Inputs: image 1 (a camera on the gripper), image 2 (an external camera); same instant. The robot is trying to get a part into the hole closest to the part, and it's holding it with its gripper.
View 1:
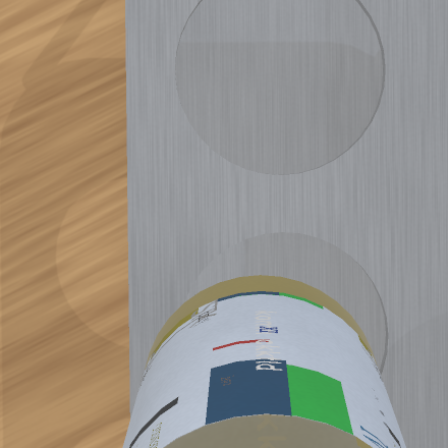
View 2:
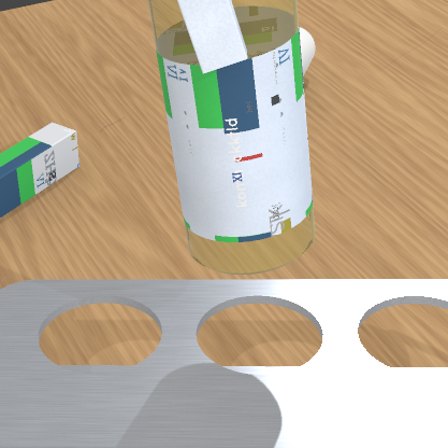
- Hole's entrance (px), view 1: (283, 337)
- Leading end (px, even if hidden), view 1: (260, 386)
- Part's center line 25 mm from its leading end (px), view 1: (262, 435)
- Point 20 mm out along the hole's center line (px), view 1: (290, 352)
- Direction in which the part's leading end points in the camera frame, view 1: [-0.01, -0.14, 0.99]
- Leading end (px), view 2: (251, 242)
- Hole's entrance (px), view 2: (259, 333)
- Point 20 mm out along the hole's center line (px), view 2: (261, 289)
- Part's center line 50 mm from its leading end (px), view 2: (235, 111)
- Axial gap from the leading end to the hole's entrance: 35.6 mm
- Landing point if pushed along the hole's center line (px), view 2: (248, 322)
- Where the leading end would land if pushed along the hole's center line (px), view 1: (253, 354)
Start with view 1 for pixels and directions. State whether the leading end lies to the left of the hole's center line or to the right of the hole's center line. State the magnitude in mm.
Left, 6.8 mm
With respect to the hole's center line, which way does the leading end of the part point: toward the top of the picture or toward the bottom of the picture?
Up
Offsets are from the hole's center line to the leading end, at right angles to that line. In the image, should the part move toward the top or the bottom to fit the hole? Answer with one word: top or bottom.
top
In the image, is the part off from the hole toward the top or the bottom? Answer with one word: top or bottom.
bottom
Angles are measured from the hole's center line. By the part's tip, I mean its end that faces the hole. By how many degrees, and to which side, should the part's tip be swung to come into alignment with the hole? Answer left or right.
2 degrees, left
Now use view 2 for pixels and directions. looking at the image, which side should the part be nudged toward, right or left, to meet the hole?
right
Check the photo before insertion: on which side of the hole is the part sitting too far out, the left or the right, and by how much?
The left, 4.0 mm
